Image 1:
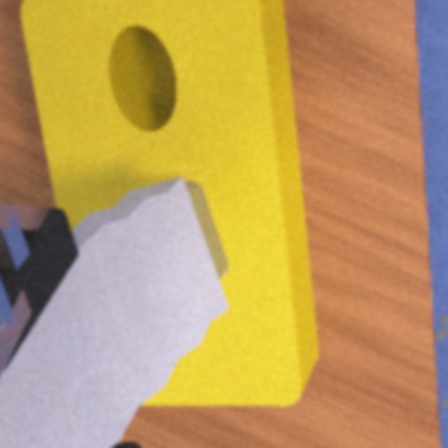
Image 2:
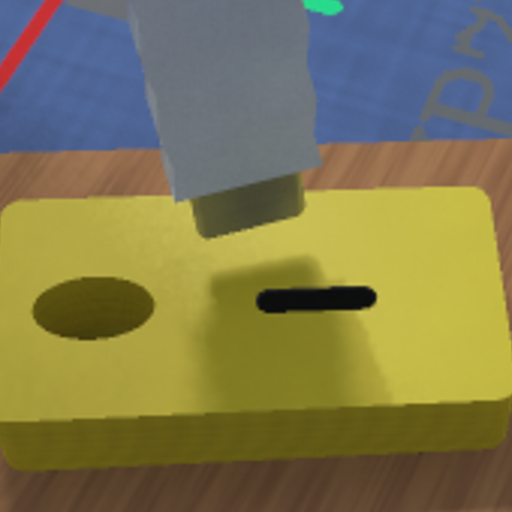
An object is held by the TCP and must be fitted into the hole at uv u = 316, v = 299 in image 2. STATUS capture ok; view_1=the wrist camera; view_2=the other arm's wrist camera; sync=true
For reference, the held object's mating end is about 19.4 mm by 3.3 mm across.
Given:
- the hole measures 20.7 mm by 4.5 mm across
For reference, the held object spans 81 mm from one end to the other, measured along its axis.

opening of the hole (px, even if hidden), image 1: [170, 263]
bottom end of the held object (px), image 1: [208, 226]
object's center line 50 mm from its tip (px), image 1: [82, 332]
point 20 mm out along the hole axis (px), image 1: [128, 306]
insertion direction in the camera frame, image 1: [0.10, -0.28, 0.95]
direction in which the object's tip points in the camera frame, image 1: [0.09, -0.22, 0.97]
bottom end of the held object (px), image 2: [251, 221]
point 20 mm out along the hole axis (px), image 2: [315, 225]
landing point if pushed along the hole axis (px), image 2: [253, 247]
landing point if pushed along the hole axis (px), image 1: [220, 214]

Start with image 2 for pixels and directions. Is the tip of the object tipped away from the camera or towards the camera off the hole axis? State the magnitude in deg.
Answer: towards, 1°

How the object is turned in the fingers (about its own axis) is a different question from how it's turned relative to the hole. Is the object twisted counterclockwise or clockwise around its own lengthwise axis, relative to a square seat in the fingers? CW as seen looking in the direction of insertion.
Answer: counterclockwise

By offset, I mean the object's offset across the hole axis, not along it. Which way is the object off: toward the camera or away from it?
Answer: Away from the camera, 11.9 mm.

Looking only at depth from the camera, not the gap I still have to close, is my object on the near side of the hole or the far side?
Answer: It's on the far side.

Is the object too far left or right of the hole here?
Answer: left

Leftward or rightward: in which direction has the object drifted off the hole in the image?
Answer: Leftward

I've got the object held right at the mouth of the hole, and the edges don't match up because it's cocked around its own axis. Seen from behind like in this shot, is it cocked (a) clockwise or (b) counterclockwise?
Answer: b

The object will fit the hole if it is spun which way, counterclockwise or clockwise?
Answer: clockwise

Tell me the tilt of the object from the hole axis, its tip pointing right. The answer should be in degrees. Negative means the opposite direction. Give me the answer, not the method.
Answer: 4
